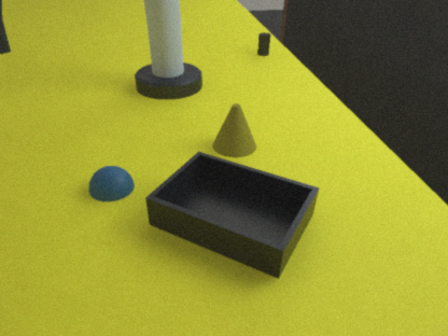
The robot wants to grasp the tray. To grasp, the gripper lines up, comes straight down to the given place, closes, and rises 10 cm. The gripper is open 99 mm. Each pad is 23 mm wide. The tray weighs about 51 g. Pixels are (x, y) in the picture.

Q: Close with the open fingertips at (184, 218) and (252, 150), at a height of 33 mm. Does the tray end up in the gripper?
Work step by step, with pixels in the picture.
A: Way in: clear.
Between the pads: nothing. They close 6 mm short of it.
Answer: No
